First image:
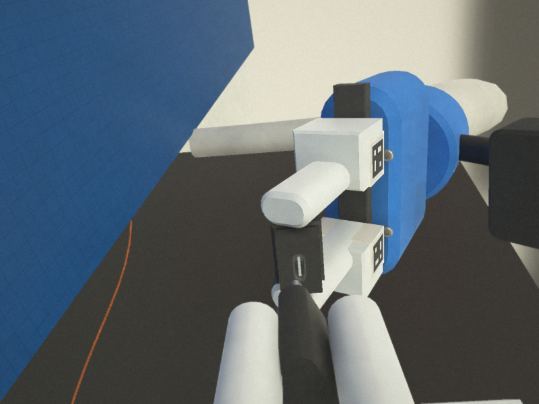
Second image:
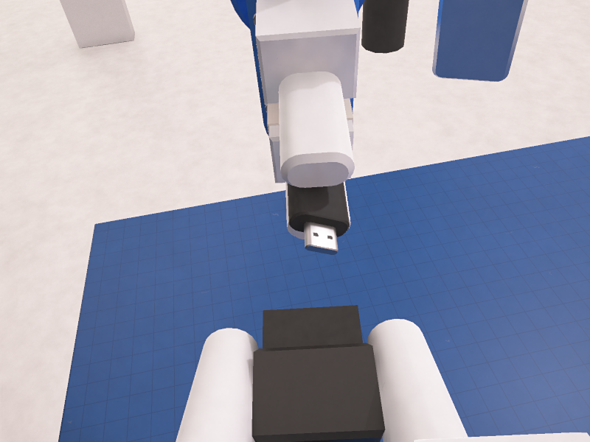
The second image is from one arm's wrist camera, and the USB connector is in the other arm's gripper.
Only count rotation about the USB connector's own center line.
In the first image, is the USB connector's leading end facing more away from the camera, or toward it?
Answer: away
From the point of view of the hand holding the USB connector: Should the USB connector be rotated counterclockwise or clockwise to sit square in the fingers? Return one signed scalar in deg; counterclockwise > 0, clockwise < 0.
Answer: -24
